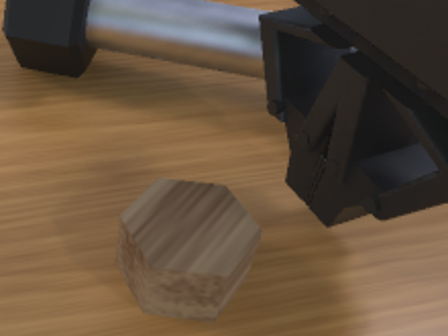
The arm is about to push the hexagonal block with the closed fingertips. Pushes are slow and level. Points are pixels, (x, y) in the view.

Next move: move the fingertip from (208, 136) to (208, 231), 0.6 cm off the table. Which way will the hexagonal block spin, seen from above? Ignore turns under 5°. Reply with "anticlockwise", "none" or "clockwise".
clockwise
